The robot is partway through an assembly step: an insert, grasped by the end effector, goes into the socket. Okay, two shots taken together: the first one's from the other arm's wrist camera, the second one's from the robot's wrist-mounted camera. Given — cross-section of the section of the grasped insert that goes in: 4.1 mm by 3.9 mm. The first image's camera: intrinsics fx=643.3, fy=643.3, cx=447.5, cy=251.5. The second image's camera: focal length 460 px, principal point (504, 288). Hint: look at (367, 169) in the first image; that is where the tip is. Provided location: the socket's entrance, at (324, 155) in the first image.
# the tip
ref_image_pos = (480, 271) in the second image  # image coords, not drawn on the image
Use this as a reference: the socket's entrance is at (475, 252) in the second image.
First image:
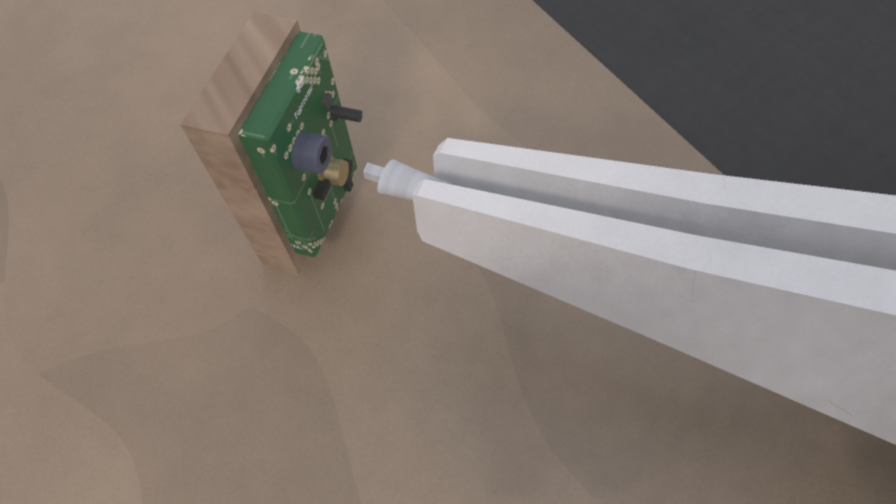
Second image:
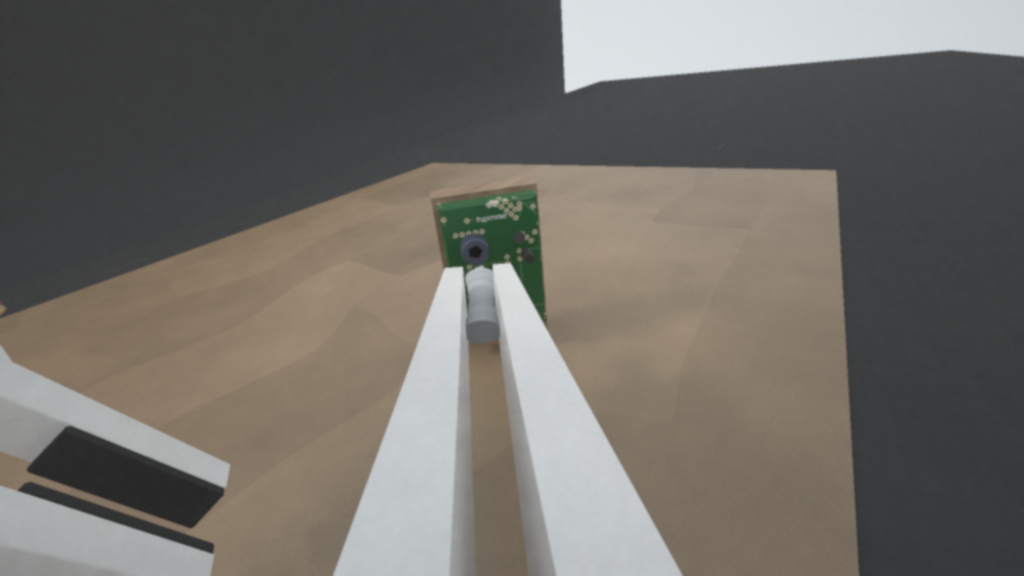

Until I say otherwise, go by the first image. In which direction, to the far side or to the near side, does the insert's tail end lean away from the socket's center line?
near side
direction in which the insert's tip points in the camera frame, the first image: [-0.92, -0.32, 0.23]
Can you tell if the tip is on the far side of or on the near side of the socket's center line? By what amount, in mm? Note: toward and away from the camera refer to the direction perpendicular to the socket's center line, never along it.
far side, 2.1 mm
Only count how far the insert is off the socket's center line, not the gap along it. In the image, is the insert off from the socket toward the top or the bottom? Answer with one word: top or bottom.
bottom
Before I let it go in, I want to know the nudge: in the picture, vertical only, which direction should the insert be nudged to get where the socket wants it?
Up
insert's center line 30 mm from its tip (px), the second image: (482, 317)
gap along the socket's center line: 10.8 mm
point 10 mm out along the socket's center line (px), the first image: (362, 163)
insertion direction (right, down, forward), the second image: [-0.17, -0.42, 0.89]
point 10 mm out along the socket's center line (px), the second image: (479, 263)
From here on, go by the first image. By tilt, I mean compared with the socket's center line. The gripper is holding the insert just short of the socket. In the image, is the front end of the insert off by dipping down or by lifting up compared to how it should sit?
up
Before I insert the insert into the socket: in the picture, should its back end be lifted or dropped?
Lifted
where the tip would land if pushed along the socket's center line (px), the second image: (477, 259)
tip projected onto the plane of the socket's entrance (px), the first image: (326, 161)
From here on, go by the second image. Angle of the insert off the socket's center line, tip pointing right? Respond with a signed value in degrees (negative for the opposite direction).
7
